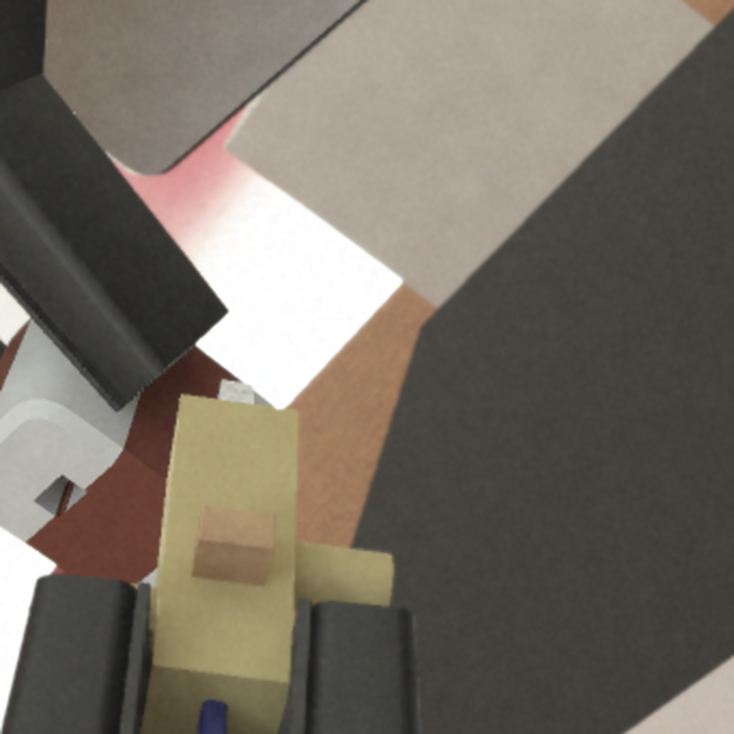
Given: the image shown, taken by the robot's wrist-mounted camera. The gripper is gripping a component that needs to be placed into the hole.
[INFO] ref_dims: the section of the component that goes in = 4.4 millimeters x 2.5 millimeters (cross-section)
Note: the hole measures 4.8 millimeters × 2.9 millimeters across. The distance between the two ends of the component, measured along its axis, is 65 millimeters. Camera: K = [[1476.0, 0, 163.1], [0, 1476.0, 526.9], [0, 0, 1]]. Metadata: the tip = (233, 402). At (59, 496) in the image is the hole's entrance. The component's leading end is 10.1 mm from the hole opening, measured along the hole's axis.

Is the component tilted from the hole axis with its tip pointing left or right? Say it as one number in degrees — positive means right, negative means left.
-6
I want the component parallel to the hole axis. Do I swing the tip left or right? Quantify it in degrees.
right, 6°
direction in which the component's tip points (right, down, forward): [0.08, -0.73, 0.68]
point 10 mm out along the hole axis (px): (34, 571)
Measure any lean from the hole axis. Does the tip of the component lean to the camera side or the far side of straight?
It leans to the camera side, by 3°.
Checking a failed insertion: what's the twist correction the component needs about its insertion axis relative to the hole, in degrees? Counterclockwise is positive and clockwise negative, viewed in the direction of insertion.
-31°
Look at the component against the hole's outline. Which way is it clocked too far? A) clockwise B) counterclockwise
B
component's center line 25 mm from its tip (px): (216, 659)
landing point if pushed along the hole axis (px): (251, 326)
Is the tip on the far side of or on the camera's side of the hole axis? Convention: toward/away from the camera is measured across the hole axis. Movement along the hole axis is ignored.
camera's side
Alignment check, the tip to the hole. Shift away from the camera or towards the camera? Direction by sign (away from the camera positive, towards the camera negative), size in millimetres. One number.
25
